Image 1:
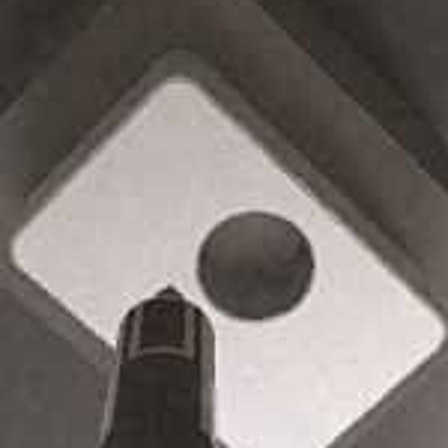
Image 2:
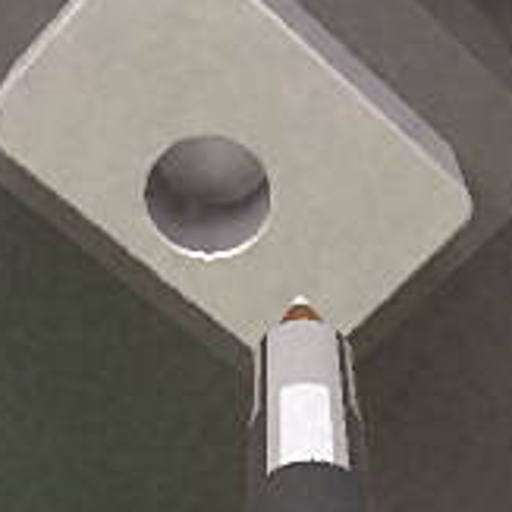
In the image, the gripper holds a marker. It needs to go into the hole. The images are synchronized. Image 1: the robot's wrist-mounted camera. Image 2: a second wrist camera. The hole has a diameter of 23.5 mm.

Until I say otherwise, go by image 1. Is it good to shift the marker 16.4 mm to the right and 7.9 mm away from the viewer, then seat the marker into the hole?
Yes. It's already straight, so go ahead.
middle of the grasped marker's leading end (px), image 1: (169, 287)
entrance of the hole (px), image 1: (255, 267)
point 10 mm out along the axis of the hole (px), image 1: (257, 285)
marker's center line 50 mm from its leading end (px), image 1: (160, 416)
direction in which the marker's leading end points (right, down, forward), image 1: [0.01, -0.35, 0.94]
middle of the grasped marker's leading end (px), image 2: (300, 300)
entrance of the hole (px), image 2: (207, 197)
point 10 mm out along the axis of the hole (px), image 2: (205, 217)
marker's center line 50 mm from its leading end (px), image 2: (307, 457)
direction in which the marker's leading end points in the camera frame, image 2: [-0.06, -0.42, 0.91]
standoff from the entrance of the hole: 30.2 mm
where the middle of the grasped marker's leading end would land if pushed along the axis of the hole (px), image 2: (297, 233)
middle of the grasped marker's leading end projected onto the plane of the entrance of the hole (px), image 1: (173, 232)
